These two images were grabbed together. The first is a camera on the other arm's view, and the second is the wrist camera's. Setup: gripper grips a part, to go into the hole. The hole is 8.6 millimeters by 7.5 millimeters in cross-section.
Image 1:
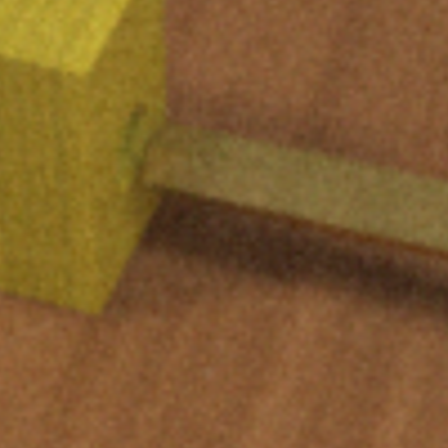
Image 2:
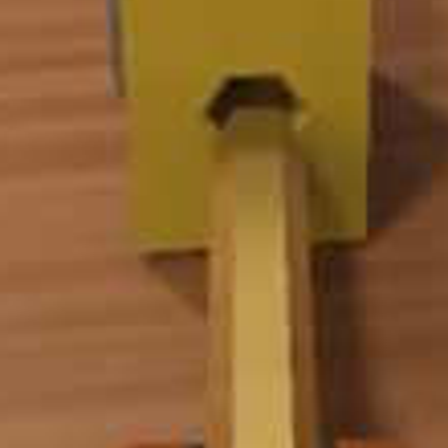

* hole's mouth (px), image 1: (132, 146)
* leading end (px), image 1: (155, 156)
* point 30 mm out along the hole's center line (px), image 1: (402, 213)
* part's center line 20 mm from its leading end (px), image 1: (329, 195)
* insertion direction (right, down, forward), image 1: [-0.95, -0.25, 0.19]
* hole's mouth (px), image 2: (254, 116)
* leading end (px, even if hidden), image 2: (257, 139)
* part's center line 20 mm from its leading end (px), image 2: (260, 263)
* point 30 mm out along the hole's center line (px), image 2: (285, 336)
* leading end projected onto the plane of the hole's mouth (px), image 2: (255, 122)
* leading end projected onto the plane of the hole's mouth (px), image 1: (132, 151)
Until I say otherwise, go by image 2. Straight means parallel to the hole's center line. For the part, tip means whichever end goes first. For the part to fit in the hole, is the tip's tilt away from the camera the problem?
Yes
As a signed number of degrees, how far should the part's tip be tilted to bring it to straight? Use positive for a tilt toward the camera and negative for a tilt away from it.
+6°
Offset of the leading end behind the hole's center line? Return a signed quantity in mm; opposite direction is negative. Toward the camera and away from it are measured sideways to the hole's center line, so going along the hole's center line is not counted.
+0.6
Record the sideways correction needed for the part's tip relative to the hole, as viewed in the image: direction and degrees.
Left, 3°
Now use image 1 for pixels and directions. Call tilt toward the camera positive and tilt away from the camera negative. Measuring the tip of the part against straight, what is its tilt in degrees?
-7°
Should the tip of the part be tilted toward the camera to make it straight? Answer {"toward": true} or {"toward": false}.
{"toward": true}
